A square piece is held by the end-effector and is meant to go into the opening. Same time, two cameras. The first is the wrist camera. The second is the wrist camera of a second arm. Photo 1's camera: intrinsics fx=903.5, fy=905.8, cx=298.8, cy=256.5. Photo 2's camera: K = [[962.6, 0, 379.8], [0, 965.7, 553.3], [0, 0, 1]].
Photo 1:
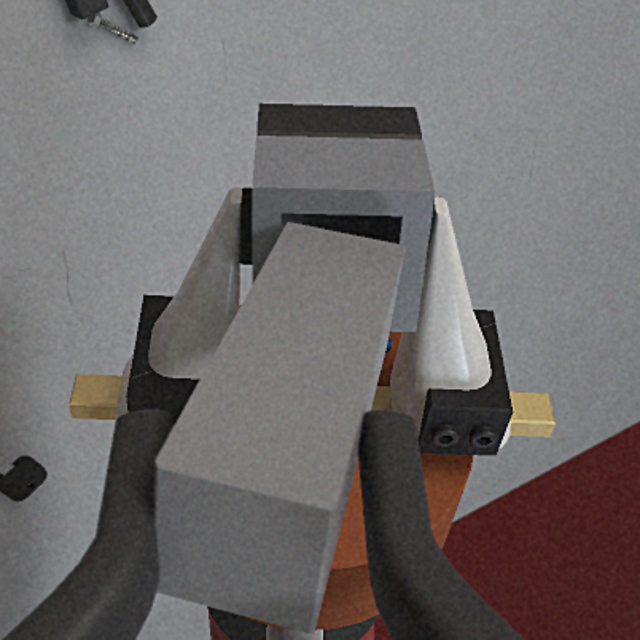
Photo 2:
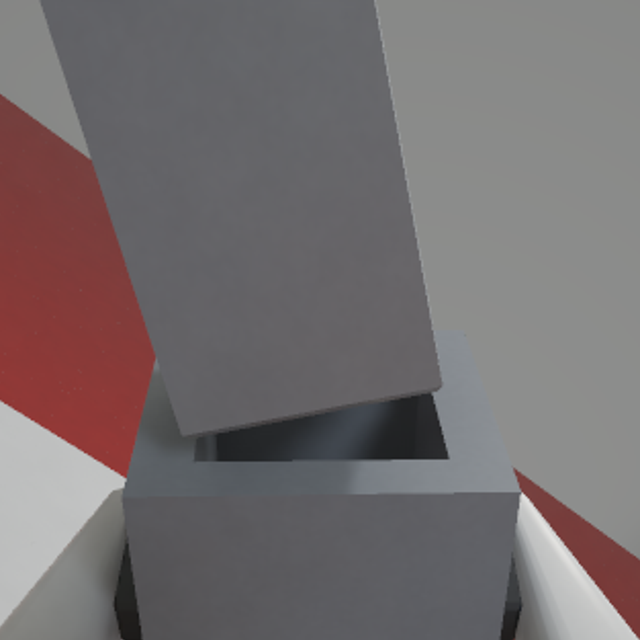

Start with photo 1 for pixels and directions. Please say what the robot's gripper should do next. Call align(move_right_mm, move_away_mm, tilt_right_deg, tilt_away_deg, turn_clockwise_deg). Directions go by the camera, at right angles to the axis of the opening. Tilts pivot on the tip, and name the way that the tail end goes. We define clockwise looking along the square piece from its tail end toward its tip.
align(0.2, -1.7, 12, 9, -4)
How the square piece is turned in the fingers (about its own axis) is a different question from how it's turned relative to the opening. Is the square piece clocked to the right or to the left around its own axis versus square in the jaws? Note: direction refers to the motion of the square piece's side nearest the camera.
right
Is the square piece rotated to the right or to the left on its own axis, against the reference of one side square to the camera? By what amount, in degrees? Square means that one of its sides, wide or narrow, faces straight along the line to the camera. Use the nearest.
11° left
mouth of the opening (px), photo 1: [338, 263]
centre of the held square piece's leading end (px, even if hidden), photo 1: [338, 284]
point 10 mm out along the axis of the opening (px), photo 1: [341, 300]
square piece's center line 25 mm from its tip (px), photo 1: [307, 367]
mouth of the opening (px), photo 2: [319, 400]
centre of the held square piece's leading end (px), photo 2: [319, 372]
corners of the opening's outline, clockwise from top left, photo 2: [209, 350], [421, 350], [449, 459], [193, 462]
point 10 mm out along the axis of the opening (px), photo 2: [319, 286]
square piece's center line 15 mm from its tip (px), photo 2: [273, 181]
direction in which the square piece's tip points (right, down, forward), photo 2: [0.20, 0.85, 0.49]
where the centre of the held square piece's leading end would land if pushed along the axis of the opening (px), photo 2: [319, 410]
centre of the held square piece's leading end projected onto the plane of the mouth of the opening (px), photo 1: [338, 272]
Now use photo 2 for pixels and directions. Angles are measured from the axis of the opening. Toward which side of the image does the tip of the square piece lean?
Right
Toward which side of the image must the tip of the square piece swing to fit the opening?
Left
